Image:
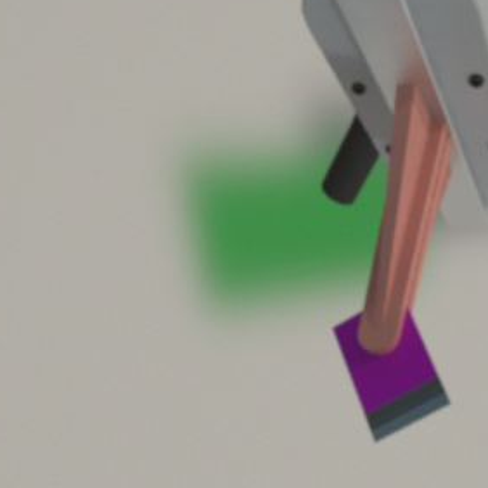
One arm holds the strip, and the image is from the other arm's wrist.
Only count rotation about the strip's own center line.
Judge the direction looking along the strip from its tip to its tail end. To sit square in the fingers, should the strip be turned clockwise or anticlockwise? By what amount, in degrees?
3° clockwise
